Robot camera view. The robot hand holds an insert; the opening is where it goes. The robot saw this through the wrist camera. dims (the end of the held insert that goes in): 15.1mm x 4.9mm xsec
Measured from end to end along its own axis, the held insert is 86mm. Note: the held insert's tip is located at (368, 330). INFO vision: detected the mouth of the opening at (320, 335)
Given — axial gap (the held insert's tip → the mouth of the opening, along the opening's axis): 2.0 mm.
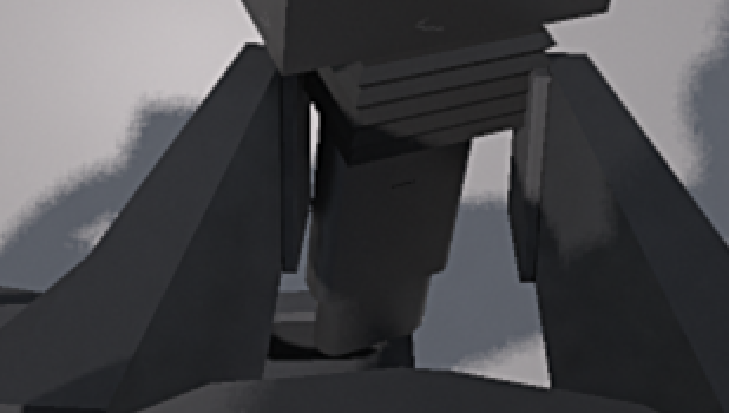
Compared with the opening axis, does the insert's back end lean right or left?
right
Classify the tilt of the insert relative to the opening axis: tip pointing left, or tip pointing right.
left
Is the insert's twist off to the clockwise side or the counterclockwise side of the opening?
counterclockwise
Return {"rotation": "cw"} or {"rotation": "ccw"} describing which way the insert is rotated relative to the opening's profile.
{"rotation": "ccw"}
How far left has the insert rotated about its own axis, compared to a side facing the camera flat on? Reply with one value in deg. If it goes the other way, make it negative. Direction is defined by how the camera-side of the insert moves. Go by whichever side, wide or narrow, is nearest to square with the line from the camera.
-30
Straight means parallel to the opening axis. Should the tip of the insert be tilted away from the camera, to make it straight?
Yes
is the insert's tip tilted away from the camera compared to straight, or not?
no
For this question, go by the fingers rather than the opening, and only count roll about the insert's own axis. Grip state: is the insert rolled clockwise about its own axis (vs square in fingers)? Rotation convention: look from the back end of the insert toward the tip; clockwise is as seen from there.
no
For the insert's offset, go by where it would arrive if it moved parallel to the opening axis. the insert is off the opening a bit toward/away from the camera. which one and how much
toward, 0.6 mm
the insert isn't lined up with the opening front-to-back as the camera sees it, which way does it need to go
back, away from the camera
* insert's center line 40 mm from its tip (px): (403, 93)
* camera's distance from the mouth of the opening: 14.4 cm
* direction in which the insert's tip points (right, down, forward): [-0.08, 0.79, 0.61]
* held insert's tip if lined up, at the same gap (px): (319, 327)
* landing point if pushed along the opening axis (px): (368, 338)
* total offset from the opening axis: 6.3 mm
